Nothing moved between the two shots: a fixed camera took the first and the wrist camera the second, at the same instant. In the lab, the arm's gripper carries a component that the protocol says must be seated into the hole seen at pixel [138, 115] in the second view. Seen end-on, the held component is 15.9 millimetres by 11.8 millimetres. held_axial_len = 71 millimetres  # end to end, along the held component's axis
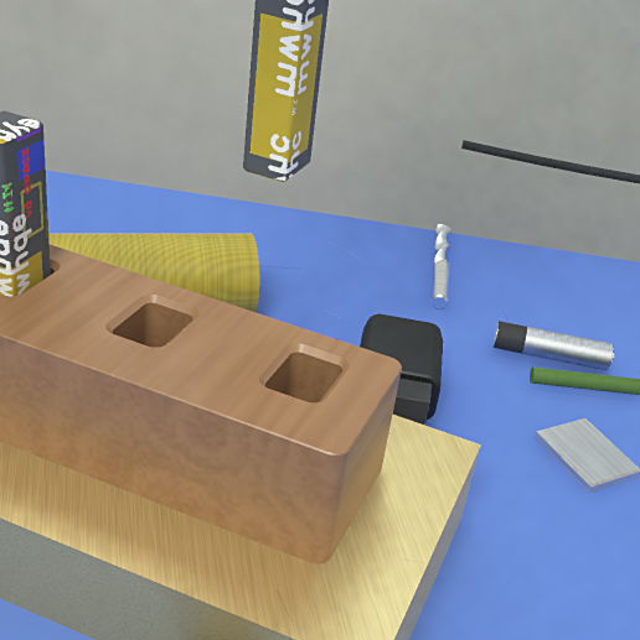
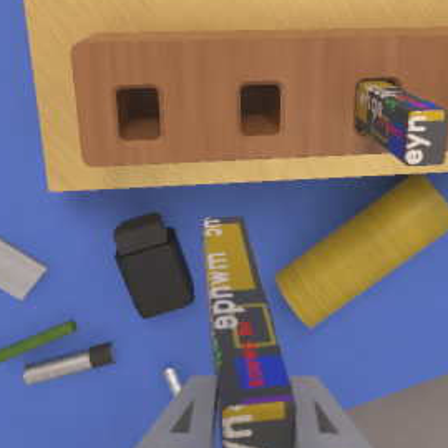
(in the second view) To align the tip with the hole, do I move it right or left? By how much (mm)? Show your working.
Tip at x=224, y=241, hole at x=138, y=115
Gap along the axis ≈ 34.7 mm
Pushed straight in, it lands at x=216, y=195
Its miss has a component of 77.7 px right
Scale that way ≈ 2.97 px/mm
Offset = 77.7 / 2.97 = 26.2 mm
=> left, 26.2 mm
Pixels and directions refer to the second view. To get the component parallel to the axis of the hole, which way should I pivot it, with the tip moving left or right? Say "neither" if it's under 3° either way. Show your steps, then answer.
Tip at x=224, y=241
50 mm back along its center line: x=244, y=358
If it were straight, that would be at x=244, y=358
The difference has a component of 0.0 px right
At about 5.01 px/mm, that's 0.0 / 5.01 = 0.0 mm
Its tail end leans asin(0.0 / 50) = 0° that way
=> neither
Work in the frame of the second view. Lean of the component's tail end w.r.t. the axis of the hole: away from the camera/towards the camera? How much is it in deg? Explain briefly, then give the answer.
If it were straight, the component would be seen about 28° from end-on
It's seen about 28° from end-on
Its tail end leans 28 - 28 = 0°
=> 0°
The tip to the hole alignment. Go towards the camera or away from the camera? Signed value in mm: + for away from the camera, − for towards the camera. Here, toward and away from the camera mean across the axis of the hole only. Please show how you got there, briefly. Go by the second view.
The second view: tip at x=224, y=241, hole at x=138, y=115
The first view: tip at x=277, y=166, hole at x=305, y=371
Let g be the gap along the axis, d the offset away from the second view's camera, and s the offset to the right in the second view
s ≈ 26.2 mm
In the second view it looks 27.3 mm out along the axis: 0.25 g + 0.92 d - 0.29 s = 27.3
In the first view it looks 49.3 mm out along the axis: 0.81 g + 0.54 d + 0.22 s = 49.3
Solving: g = 34.8 mm, d = 28.5 mm
=> -28.5
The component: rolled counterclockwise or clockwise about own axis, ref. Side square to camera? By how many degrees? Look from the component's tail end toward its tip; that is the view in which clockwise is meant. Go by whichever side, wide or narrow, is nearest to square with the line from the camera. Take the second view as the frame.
clockwise, 8°
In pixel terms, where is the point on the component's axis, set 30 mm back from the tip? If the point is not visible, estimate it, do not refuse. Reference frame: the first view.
x=288, y=45
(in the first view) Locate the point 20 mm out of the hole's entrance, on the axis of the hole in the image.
x=314, y=299
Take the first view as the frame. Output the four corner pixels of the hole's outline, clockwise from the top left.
x=294, y=344, x=346, y=362, x=317, y=401, x=262, y=381
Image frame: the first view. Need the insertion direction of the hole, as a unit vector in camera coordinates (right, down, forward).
[-0.15, 0.83, 0.54]
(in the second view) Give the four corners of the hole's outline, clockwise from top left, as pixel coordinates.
x=114, y=89, x=157, y=88, x=160, y=140, x=119, y=142
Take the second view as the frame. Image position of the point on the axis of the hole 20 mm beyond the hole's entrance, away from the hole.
x=133, y=132
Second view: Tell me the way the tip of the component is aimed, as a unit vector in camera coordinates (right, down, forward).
[-0.12, -0.30, 0.95]
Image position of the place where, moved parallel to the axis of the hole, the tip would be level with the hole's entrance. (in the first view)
x=265, y=287
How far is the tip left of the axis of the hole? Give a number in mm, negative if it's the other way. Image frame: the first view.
12.1
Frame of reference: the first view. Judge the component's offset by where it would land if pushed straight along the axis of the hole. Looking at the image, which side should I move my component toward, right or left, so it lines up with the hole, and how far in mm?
Right, 12.1 mm
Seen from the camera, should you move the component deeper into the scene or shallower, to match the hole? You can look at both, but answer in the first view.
Shallower
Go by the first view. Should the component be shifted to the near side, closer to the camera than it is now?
Yes
